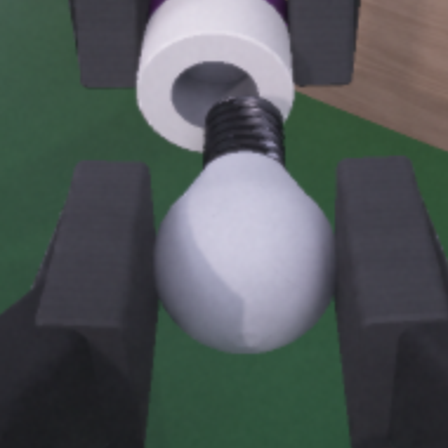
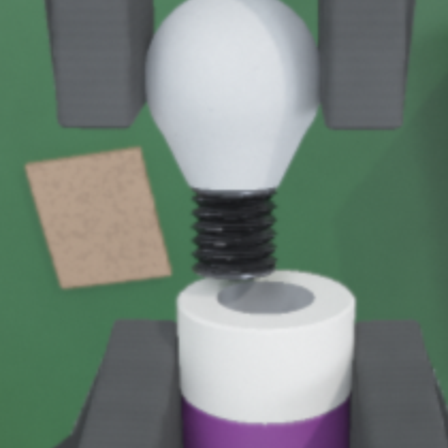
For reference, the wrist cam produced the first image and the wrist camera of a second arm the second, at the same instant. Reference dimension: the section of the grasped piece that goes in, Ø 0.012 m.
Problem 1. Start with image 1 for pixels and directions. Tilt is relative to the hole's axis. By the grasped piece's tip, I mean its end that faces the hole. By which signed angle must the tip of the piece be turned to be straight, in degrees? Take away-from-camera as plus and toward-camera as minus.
+6.5°
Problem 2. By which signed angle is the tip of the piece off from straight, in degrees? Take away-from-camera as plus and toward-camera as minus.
-6.5°
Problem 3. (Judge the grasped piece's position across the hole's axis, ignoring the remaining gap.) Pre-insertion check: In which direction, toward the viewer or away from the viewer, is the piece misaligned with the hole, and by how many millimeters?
Away from the viewer, 2.3 mm
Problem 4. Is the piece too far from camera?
Yes
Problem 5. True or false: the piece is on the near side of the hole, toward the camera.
False
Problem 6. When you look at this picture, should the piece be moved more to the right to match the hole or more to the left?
left
